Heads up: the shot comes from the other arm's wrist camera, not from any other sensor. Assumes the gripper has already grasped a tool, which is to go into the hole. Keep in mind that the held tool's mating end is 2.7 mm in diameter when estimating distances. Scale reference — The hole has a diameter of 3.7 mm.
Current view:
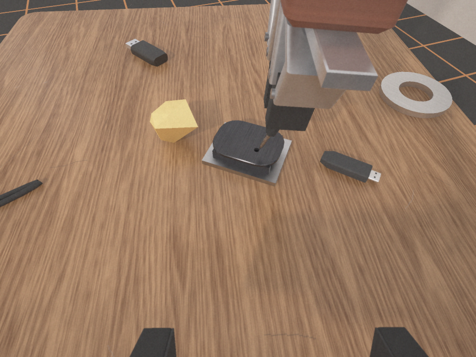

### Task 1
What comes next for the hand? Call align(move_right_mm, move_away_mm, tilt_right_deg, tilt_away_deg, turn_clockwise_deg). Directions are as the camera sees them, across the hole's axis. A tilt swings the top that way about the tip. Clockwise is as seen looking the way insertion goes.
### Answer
align(-1.7, 4.4, -23, -9, 0)
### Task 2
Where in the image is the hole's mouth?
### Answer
(256, 149)
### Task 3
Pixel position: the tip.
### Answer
(259, 149)
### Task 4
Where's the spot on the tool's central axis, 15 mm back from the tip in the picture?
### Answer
(270, 132)
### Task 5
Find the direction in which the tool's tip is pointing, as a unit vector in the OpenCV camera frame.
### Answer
[-0.41, 0.62, 0.67]
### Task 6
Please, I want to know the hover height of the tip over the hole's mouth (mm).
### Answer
5 mm
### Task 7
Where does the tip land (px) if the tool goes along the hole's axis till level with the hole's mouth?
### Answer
(258, 155)
